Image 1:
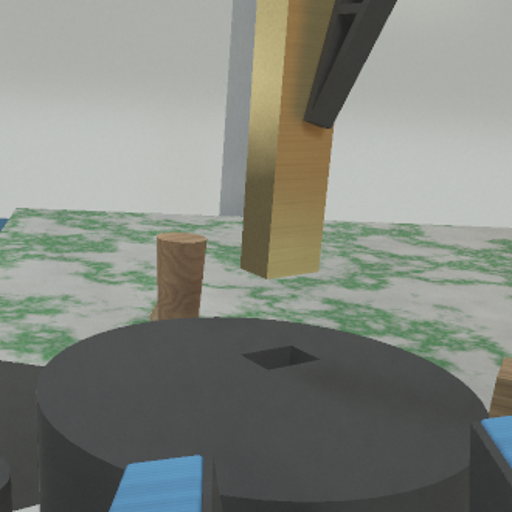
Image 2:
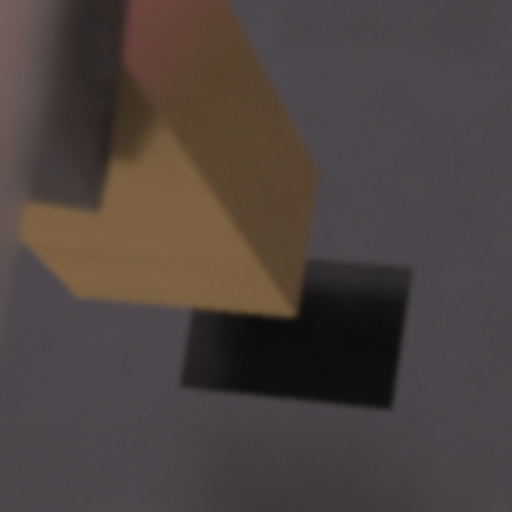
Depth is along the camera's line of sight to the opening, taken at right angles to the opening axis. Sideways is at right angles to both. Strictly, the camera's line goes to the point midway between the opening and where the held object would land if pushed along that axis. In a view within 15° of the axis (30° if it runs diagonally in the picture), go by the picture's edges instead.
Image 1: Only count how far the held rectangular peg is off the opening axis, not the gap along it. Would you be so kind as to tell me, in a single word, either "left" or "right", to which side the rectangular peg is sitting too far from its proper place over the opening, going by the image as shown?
left

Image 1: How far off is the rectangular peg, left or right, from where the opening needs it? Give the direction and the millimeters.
2.8 mm left

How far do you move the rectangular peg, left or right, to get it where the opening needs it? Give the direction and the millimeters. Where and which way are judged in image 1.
2.8 mm right

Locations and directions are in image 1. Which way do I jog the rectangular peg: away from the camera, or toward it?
away
